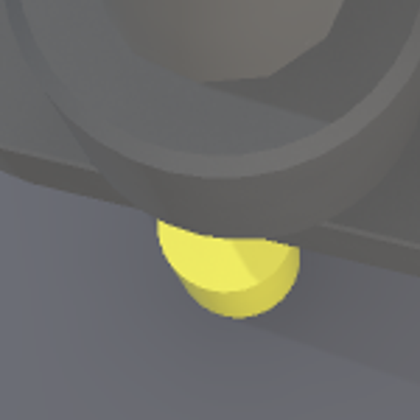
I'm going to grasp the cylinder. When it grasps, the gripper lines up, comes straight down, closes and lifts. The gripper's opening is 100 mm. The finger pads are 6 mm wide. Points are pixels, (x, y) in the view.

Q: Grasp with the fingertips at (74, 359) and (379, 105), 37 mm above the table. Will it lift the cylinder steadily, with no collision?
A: Yes.
